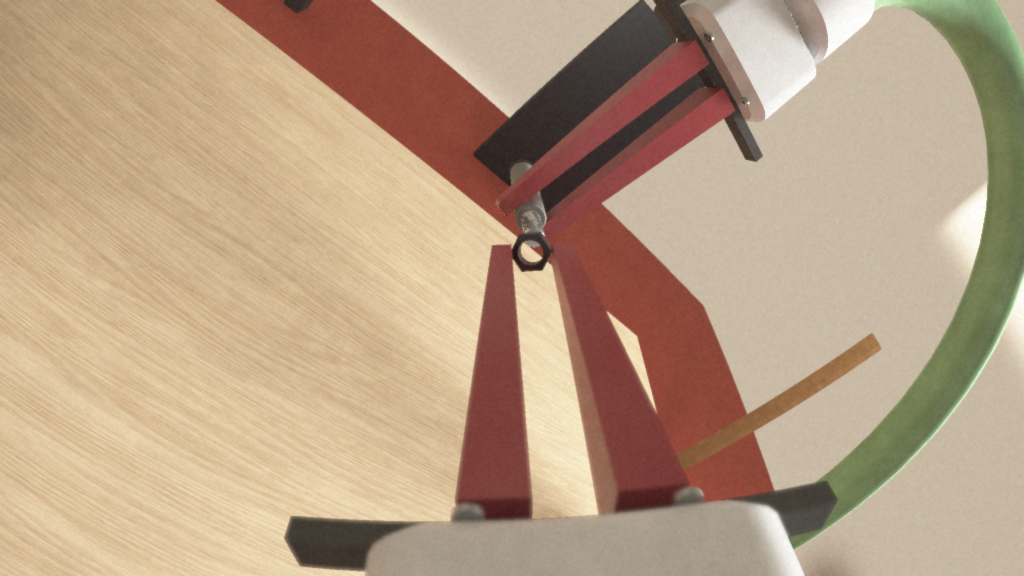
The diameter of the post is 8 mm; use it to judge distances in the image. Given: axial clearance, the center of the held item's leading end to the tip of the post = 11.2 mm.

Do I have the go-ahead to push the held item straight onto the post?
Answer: No. Swing the held item's rear end 8 degrees right and 17 degrees away from the camera, pivoting on its leading end. Move the held item 1 mm right. Then push it straight on.
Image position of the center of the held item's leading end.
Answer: [532, 250]
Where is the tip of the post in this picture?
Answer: [534, 238]
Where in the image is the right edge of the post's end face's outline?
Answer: [544, 236]
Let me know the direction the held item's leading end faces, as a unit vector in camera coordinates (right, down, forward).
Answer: [0.16, -0.21, 0.96]
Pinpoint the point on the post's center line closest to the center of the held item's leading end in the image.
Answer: [536, 250]
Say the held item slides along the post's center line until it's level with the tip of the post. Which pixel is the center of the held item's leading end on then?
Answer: [530, 238]
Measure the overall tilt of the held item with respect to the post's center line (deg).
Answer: 19 degrees
